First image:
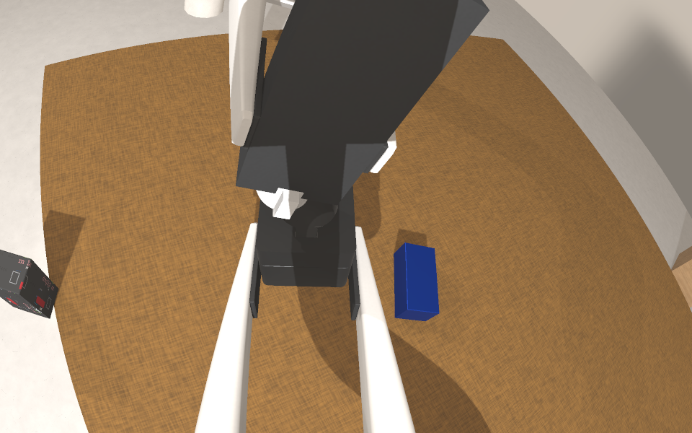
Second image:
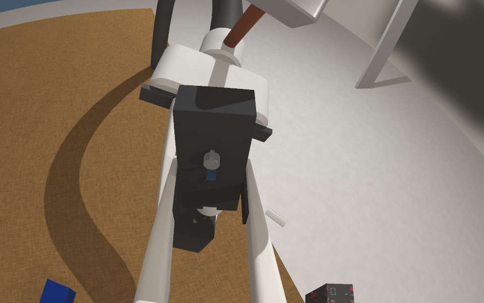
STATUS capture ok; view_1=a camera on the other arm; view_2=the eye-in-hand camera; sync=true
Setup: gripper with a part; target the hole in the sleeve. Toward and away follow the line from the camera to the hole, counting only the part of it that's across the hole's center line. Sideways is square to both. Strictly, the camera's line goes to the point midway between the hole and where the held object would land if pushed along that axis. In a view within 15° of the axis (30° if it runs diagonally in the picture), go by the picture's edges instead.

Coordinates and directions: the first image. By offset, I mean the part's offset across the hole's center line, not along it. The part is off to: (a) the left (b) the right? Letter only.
a

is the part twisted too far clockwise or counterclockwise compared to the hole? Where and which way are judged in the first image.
counterclockwise

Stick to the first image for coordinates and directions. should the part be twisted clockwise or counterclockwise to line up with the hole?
clockwise

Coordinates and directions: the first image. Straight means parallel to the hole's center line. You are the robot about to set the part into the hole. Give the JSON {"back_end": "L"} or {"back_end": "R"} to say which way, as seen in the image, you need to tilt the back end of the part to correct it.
{"back_end": "L"}

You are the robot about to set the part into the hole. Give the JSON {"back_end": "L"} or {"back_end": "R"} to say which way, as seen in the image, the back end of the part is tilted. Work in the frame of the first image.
{"back_end": "R"}
